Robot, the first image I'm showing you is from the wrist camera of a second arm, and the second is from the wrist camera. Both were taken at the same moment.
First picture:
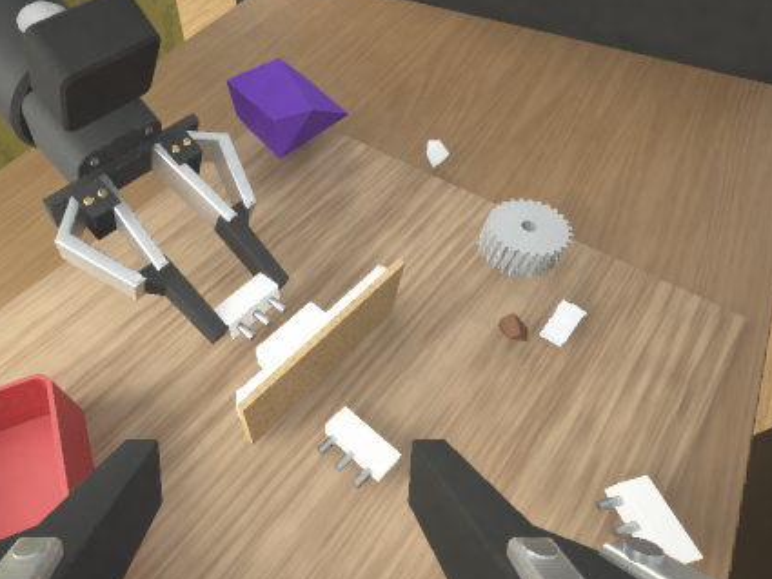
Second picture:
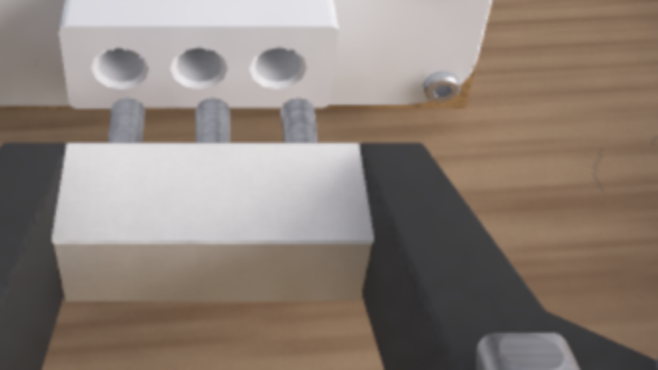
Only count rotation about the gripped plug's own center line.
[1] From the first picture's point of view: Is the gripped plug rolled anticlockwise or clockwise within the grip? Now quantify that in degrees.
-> 0°
